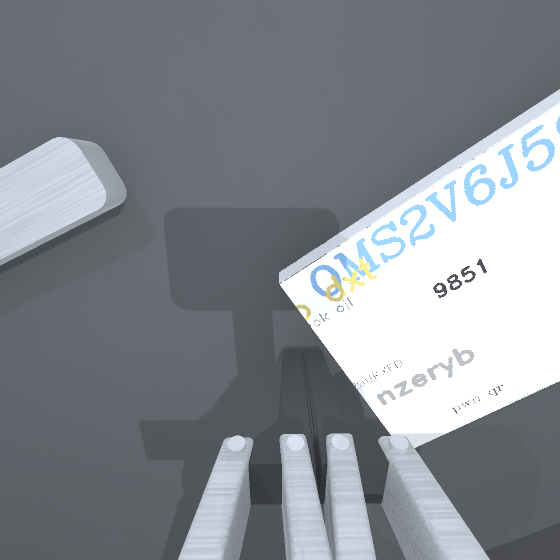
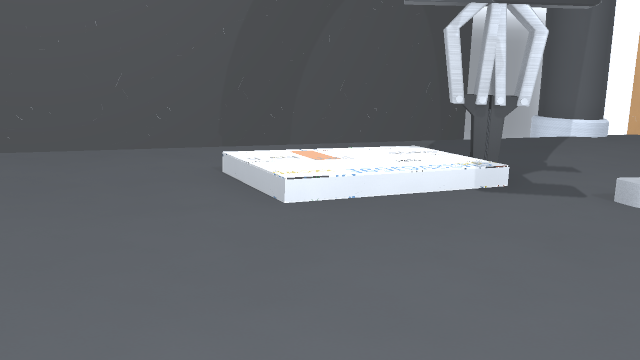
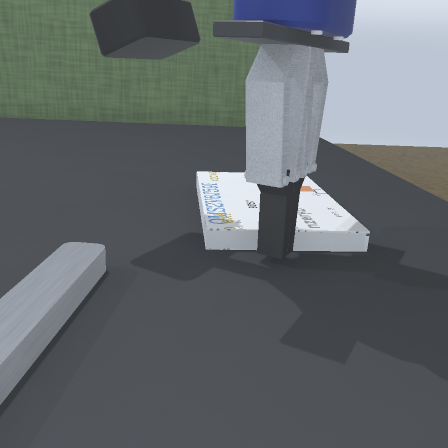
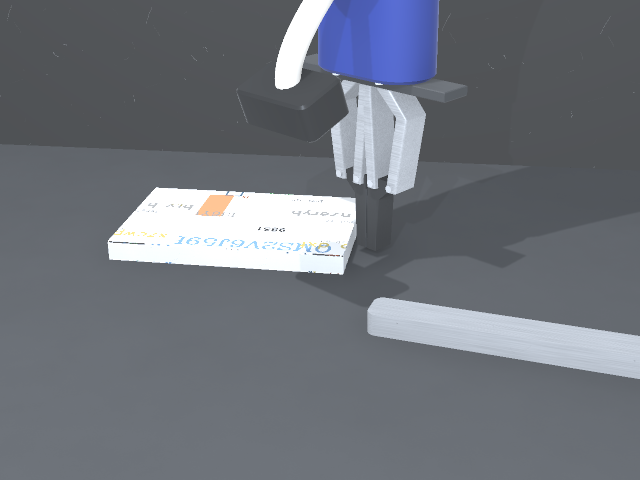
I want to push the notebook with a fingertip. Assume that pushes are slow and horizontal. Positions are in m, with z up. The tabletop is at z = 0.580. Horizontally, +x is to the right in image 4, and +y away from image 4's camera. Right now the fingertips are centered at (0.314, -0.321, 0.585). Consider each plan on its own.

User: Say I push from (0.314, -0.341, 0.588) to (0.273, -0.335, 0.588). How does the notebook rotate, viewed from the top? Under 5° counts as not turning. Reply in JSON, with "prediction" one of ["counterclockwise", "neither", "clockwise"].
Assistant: {"prediction": "clockwise"}

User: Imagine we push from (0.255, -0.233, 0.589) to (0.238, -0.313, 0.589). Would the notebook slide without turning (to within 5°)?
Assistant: No

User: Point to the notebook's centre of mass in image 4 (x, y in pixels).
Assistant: (242, 227)

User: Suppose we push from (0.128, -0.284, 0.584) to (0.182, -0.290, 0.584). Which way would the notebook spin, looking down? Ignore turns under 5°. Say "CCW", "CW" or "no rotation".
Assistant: no rotation

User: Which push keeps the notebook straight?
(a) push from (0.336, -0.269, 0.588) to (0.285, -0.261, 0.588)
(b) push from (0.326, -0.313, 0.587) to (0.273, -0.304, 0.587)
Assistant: (b)

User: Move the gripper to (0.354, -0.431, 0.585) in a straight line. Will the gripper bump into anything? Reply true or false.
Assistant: true

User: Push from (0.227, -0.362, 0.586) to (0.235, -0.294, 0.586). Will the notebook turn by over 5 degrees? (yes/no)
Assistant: yes

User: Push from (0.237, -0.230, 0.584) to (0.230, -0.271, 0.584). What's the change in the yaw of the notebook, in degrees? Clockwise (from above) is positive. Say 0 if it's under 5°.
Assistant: 0

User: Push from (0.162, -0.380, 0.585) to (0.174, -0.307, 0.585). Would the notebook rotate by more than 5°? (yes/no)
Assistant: yes

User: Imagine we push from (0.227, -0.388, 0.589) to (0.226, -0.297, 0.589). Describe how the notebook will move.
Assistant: It slides along with almost no turn.

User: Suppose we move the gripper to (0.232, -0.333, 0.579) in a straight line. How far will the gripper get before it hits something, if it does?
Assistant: About 0.003 m

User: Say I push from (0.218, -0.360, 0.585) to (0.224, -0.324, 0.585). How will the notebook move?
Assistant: It slides along with almost no turn.
